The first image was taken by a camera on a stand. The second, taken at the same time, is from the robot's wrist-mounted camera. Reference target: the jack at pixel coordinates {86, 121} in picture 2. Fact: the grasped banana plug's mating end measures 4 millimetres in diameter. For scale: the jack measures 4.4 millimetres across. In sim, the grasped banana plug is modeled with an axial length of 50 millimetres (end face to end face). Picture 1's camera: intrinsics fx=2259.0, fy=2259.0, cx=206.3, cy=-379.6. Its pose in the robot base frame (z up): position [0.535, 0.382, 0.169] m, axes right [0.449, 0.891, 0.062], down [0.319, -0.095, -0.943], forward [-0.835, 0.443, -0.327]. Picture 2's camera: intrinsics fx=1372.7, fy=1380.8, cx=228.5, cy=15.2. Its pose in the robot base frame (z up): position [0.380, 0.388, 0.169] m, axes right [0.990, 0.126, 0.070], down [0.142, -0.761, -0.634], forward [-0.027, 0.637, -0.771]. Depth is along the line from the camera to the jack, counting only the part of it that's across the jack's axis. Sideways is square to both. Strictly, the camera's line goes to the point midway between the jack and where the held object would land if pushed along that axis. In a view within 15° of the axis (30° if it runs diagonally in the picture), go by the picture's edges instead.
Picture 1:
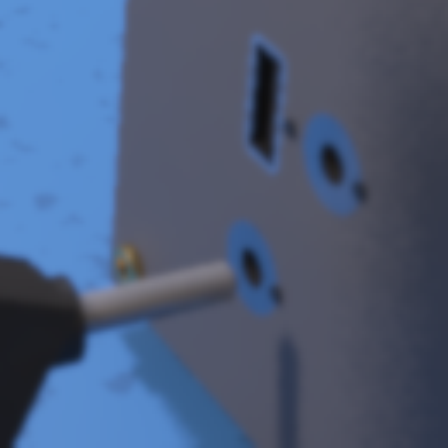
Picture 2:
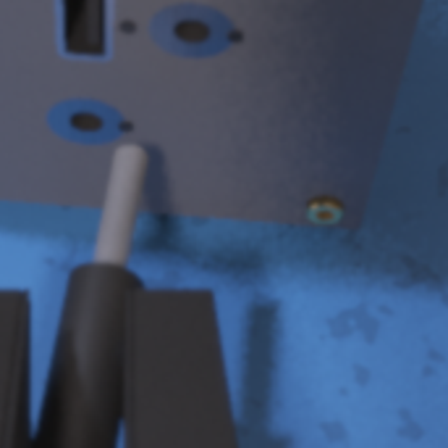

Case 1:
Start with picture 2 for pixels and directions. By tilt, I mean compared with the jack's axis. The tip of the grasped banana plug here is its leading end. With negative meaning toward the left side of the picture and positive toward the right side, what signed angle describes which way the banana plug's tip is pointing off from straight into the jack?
+3.6°
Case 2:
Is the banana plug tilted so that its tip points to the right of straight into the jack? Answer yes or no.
yes
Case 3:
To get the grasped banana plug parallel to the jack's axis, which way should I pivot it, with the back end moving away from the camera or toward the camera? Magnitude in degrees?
Away, 1.4°
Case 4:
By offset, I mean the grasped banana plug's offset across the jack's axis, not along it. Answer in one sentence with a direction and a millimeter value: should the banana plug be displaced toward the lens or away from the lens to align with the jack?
It should be displaced 5 mm away from the lens.
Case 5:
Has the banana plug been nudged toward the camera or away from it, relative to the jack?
Toward it
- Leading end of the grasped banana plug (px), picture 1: (230, 280)
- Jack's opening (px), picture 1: (252, 267)
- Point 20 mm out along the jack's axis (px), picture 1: (85, 319)
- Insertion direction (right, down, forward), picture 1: [0.86, -0.12, 0.50]
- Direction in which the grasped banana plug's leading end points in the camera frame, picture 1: [0.88, -0.07, 0.46]
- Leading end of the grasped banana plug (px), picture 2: (132, 151)
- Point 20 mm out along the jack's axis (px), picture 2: (66, 262)
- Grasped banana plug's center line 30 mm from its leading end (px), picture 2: (87, 382)
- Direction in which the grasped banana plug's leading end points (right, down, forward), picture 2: [0.11, -0.74, 0.66]
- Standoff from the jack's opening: 7 mm
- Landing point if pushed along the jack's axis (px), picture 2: (137, 104)
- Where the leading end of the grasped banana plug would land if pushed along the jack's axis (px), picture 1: (288, 262)
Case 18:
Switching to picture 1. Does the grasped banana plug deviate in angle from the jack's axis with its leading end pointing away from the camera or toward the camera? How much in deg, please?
Toward, 1.6°
